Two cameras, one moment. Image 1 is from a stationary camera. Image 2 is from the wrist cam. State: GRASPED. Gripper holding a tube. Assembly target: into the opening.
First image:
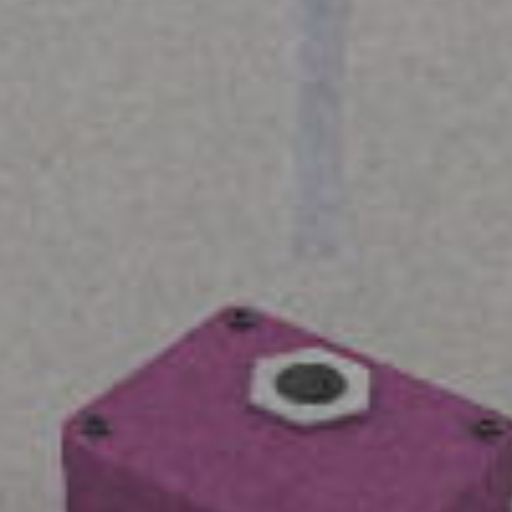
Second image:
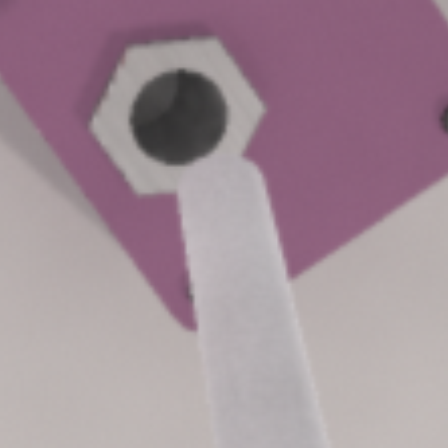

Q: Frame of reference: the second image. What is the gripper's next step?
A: Swing the tube's rear end 7° right and 19° toward the top of the picture, pivoting on its tip. Move the tube 4 mm toward the top of the picture. Then push it straight in.
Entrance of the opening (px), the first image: (310, 383)
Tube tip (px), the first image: (310, 255)
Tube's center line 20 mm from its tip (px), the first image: (315, 131)
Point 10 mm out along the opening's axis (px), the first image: (312, 333)
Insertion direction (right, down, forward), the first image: [-0.05, 0.77, 0.64]
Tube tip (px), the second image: (220, 189)
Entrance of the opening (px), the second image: (179, 117)
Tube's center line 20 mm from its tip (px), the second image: (241, 296)
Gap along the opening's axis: 23 mm
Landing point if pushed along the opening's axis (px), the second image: (172, 146)
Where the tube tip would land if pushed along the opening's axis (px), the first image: (307, 370)
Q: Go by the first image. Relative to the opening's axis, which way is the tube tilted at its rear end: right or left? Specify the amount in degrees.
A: 1° right
